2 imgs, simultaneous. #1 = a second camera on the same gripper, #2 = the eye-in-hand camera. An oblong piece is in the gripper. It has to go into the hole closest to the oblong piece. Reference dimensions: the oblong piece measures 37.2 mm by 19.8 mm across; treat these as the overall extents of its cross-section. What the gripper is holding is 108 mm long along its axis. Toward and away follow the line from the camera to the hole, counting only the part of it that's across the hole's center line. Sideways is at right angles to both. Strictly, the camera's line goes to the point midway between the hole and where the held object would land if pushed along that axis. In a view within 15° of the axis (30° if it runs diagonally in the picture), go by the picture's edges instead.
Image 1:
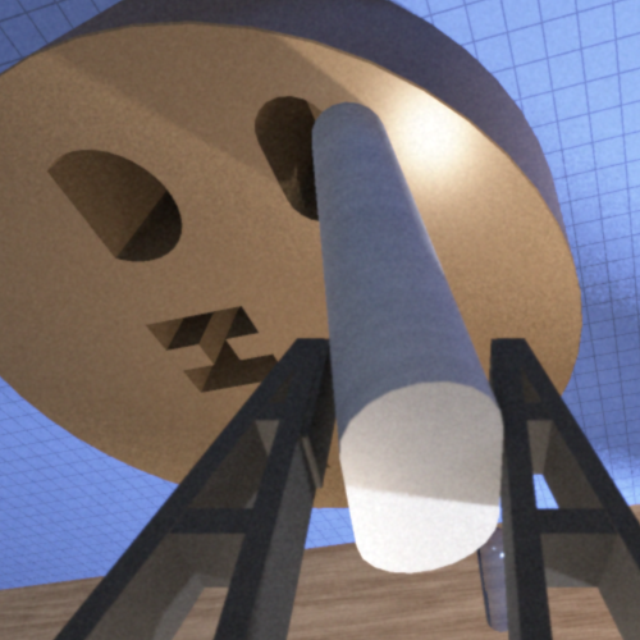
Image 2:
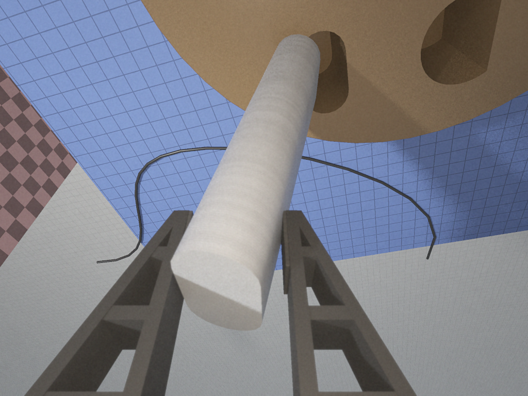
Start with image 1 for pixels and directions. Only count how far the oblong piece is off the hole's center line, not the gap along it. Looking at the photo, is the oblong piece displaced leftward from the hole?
No
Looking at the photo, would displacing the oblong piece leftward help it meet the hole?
Yes
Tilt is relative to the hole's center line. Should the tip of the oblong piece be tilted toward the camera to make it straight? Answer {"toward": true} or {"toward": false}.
{"toward": true}
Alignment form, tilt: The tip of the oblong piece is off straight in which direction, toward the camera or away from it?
The tip is off straight by 11° away from the camera.
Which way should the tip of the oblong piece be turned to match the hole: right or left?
Right
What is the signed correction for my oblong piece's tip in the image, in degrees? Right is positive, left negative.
10°
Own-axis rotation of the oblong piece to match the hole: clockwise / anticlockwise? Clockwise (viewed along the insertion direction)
Anticlockwise
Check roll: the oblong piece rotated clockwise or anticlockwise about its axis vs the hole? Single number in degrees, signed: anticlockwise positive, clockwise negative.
-14
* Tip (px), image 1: (353, 171)
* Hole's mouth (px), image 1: (307, 163)
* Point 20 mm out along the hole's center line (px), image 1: (292, 200)
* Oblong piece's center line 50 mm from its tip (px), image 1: (374, 262)
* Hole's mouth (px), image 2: (324, 75)
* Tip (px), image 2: (296, 77)
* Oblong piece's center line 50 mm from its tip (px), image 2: (273, 144)
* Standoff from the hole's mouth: 3.4 mm
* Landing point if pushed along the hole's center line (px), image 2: (295, 74)
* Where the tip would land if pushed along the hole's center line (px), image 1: (355, 165)
